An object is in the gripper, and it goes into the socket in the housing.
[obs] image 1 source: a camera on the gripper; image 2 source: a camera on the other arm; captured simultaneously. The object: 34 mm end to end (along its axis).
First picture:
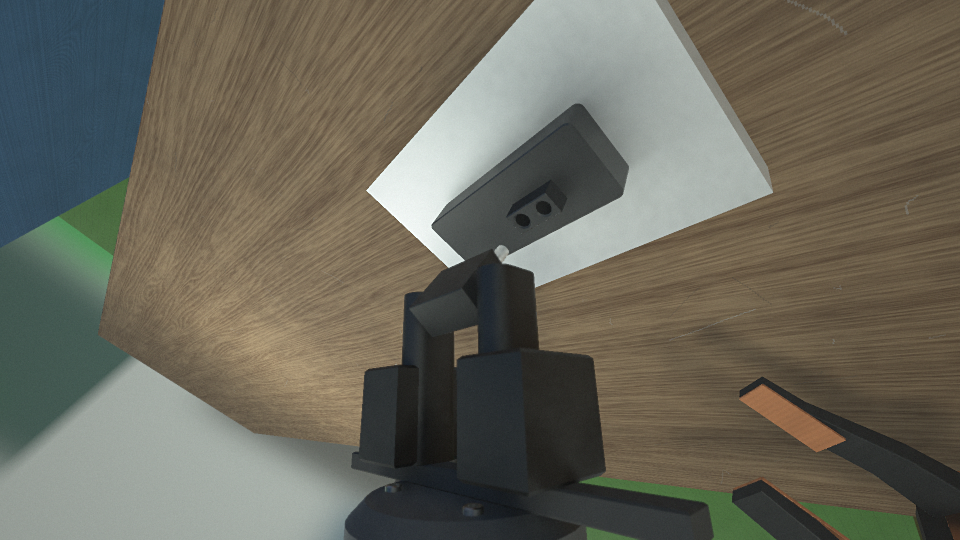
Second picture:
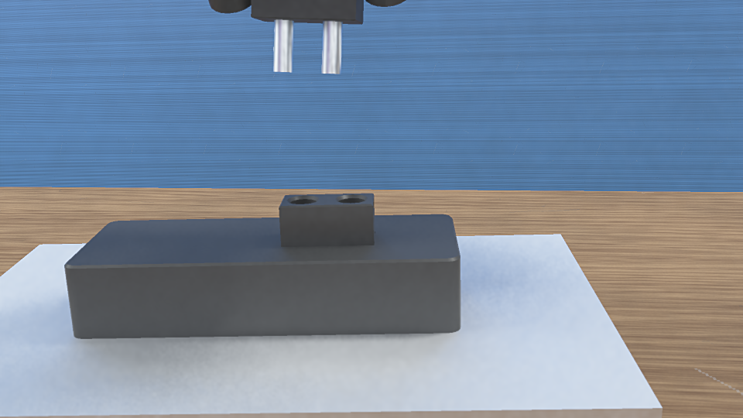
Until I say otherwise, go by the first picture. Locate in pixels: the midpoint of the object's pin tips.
(490, 256)

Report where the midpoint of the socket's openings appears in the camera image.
(532, 215)

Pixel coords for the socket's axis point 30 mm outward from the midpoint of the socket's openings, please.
(509, 262)

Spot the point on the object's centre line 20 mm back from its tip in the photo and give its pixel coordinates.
(466, 287)

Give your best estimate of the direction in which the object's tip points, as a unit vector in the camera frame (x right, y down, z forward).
[0.42, -0.56, 0.71]

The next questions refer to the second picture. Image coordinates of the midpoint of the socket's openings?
(327, 199)

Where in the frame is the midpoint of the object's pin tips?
(306, 72)

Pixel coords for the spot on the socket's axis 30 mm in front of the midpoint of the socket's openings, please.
(321, 77)

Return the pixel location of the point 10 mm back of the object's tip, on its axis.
(308, 31)

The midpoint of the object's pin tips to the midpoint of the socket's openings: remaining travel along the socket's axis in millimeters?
30.4 mm

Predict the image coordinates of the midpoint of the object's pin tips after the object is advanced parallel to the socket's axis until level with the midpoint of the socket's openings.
(313, 193)

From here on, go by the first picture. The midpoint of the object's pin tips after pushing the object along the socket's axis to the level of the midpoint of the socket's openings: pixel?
(515, 208)

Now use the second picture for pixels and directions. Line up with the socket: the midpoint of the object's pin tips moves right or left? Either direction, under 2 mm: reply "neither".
right

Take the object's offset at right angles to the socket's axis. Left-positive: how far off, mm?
3.5 mm

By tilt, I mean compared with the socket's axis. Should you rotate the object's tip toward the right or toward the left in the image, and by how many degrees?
Toward the right, 4°

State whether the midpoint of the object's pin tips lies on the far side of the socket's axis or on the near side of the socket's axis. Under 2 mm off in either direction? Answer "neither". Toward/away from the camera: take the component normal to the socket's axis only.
far side

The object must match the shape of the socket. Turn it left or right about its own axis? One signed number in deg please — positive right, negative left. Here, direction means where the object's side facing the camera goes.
6

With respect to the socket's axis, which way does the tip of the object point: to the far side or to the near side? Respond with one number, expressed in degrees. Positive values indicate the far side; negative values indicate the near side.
-8

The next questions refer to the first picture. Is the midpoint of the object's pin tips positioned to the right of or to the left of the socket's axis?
left

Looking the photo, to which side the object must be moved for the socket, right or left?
Right

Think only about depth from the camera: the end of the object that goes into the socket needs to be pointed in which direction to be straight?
Toward the camera
